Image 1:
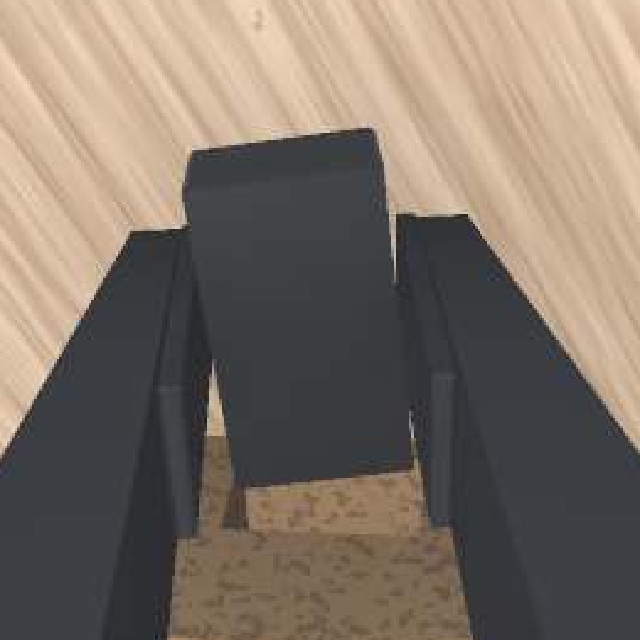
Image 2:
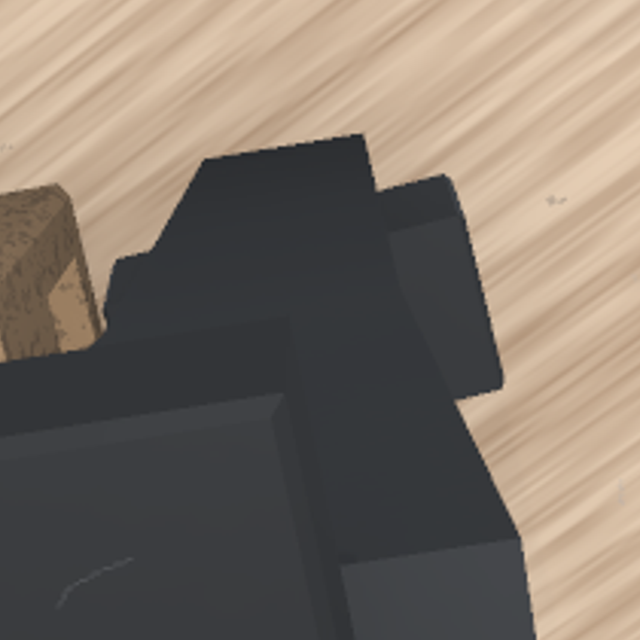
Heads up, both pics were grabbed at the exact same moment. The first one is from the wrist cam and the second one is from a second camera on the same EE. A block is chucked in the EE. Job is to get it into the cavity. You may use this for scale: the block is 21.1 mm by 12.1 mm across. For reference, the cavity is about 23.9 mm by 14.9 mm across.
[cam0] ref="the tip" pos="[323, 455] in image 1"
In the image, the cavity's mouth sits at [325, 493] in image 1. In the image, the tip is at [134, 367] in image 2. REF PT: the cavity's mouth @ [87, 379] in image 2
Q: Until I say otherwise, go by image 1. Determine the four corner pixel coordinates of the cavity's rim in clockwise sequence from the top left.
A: [240, 455], [424, 460], [419, 536], [219, 528]

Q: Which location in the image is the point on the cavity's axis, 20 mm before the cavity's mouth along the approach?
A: [315, 355]

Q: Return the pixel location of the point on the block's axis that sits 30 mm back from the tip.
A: [291, 230]

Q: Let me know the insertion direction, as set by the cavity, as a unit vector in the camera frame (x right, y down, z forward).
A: [0.08, 0.87, 0.48]

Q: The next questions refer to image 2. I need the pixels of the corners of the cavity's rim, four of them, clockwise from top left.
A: [75, 256], [122, 451], [100, 509], [47, 297]

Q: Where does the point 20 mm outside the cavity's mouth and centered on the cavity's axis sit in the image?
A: [266, 346]

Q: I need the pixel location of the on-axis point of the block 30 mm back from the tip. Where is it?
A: [399, 299]

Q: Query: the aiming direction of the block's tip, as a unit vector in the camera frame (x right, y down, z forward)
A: [-0.97, 0.25, 0.02]

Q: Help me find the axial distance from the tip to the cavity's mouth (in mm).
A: 5 mm

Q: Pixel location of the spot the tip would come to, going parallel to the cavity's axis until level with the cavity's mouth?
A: [88, 376]

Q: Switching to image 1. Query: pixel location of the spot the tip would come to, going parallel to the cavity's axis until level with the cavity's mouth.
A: [326, 489]

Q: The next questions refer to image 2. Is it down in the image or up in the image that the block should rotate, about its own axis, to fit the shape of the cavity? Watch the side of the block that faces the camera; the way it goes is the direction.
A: up

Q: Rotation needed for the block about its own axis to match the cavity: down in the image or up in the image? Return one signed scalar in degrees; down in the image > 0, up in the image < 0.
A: -9

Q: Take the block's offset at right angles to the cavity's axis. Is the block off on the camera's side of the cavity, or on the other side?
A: the other side

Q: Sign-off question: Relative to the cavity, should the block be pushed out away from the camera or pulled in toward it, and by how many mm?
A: In toward the camera, 1 mm

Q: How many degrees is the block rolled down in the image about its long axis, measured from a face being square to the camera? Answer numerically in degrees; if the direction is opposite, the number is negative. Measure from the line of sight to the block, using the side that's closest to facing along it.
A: 26

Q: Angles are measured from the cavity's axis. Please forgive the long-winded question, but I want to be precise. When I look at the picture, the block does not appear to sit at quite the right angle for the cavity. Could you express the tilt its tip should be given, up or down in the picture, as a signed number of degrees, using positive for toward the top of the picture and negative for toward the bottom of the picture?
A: +4°

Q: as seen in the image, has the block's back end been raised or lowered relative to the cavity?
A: it's been raised.

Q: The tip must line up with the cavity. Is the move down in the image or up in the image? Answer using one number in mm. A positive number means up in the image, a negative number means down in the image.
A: 0

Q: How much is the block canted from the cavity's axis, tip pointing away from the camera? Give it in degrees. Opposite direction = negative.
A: 0

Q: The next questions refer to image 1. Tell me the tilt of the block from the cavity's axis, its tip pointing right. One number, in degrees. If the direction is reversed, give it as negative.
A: 4
